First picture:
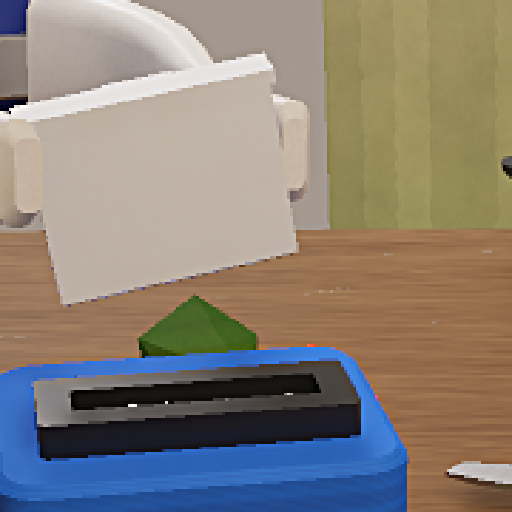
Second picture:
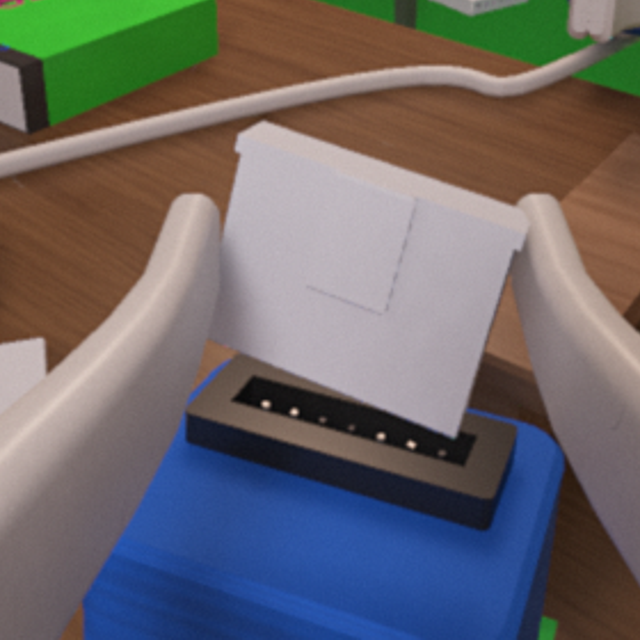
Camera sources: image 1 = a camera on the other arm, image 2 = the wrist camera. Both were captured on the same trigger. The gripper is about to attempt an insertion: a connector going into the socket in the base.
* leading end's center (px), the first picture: (177, 271)
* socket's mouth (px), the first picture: (194, 391)
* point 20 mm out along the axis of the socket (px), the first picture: (190, 247)
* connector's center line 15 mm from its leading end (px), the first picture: (157, 168)
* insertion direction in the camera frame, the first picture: [0.02, 0.93, 0.36]
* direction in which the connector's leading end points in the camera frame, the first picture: [0.16, 0.88, 0.46]
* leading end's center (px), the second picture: (332, 374)
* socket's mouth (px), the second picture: (352, 418)
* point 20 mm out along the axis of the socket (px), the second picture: (361, 283)
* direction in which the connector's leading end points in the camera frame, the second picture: [-0.24, 0.94, 0.25]
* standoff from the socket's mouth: 13.3 mm
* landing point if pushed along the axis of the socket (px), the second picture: (326, 468)
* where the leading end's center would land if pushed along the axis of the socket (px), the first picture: (180, 363)
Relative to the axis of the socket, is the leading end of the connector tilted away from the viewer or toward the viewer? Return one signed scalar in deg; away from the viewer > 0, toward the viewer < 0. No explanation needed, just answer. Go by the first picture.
6
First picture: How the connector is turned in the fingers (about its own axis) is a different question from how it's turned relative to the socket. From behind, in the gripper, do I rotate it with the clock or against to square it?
against
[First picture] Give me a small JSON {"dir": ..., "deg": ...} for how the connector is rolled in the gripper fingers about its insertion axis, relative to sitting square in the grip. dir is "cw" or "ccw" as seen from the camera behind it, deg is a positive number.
{"dir": "cw", "deg": 17}
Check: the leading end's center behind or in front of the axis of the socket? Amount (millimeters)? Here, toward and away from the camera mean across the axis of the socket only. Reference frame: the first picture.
10.9 mm behind
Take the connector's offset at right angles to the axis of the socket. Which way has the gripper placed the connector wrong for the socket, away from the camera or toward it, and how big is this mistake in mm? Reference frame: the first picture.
Away from the camera, 10.9 mm.
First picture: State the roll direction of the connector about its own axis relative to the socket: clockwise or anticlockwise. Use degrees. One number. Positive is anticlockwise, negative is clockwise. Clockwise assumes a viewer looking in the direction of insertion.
2
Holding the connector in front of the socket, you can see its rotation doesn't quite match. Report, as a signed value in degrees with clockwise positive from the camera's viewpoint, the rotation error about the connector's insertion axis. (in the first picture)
-2 degrees
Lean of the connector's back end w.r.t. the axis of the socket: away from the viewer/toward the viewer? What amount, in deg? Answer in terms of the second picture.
2° away
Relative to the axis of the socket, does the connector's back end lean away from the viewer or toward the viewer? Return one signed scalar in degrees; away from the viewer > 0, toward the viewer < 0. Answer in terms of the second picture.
2
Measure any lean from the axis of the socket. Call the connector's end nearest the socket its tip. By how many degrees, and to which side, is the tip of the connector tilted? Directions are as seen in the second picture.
10° to the left
